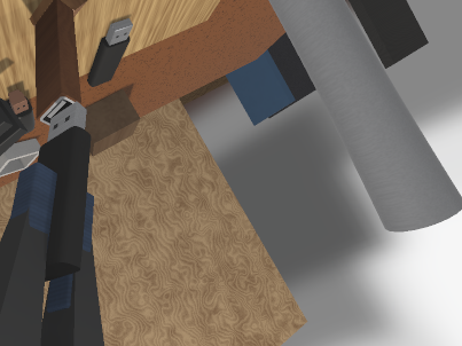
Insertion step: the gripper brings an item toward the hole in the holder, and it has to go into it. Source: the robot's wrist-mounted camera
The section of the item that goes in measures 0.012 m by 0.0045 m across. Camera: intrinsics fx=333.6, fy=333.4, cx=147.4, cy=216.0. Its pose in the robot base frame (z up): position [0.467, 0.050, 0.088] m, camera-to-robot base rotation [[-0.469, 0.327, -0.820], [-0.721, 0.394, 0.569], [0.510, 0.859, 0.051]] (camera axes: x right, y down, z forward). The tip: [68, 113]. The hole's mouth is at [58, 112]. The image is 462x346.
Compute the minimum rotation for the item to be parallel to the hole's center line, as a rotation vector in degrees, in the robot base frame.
[2, -8, -1]

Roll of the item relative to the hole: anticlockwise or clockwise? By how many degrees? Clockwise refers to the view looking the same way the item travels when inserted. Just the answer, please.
8 degrees clockwise

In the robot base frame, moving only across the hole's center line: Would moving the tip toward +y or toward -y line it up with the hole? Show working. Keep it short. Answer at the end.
Move to the right ≈ -3.2 mm, along [-0.66, -0.59, 0.46]
Move further from the camera ≈ 6.7 mm, along [-0.49, 0.80, 0.34]
y: -3.2 × -0.59 + 6.7 × 0.8 = 7.2 mm
=> +y

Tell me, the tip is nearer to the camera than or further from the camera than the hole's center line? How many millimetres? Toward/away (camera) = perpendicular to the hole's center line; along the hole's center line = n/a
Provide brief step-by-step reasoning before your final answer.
Tip at [68, 113], hole at [58, 112]
Gap along the axis ≈ 6.8 mm
Pushed straight in, it lands at [67, 98]
Its miss has a component of 14.7 px nearer to the camera
Scale that way ≈ 2.2 px/mm
Offset = 14.7 / 2.2 = 6.7 mm
=> 6.7 mm nearer

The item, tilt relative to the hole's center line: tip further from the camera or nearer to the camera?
further

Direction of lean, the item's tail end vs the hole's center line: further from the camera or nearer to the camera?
nearer

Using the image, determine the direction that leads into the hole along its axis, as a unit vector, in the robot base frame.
[-0.57, 0.00, -0.82]

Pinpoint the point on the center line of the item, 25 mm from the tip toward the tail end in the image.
[60, 177]

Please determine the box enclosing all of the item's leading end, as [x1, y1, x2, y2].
[50, 100, 87, 126]

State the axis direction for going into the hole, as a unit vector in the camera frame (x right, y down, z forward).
[-0.15, -0.89, 0.42]

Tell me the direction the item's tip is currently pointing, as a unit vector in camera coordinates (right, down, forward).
[-0.03, -0.87, 0.49]

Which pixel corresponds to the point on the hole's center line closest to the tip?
[59, 128]

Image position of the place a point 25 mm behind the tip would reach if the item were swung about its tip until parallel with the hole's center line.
[73, 179]

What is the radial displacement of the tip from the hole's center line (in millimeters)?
7.4
